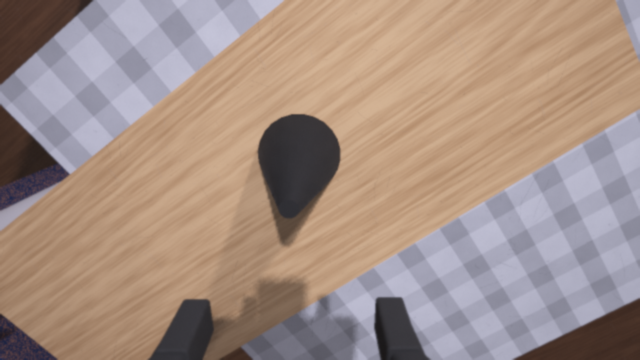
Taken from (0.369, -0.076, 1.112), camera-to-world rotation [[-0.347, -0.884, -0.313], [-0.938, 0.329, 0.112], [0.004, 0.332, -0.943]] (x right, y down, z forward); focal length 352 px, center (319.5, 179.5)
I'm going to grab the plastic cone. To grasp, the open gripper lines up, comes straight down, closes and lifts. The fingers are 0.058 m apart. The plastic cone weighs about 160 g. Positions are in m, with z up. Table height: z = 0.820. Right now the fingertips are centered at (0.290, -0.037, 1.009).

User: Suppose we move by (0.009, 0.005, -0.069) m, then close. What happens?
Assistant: The fingers miss it, and close on air.

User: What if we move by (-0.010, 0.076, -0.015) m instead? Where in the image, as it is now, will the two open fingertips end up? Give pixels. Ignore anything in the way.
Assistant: (74, 359) and (208, 357)

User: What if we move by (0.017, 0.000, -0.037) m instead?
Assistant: (218, 227) and (350, 225)

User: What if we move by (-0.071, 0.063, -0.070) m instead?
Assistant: (203, 353) and (296, 352)
